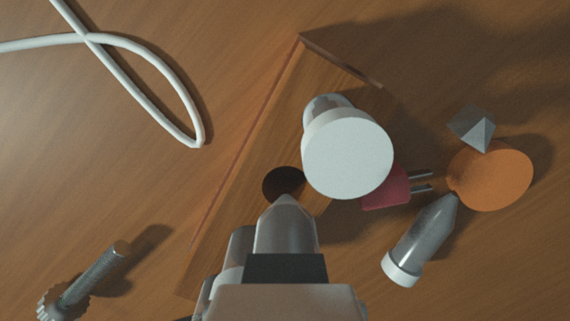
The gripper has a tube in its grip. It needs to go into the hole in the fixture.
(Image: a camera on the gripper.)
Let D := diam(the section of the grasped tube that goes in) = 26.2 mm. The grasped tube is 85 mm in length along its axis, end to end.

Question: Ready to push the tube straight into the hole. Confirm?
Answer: Yes. It's lined up and straight, so guide it straight in.
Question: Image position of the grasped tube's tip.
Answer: (286, 199)
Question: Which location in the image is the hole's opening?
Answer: (286, 187)
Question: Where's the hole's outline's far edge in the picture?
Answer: (286, 208)
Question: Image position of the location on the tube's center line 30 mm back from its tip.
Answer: (286, 238)
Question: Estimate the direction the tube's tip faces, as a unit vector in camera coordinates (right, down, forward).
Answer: [0.00, -0.43, 0.90]
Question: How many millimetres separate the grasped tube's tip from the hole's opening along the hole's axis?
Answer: 11.5 mm
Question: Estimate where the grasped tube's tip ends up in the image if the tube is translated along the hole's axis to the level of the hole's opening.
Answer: (286, 187)
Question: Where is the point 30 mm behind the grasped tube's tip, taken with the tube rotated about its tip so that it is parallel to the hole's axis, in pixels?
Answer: (286, 238)
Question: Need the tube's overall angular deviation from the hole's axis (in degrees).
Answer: 0 deg
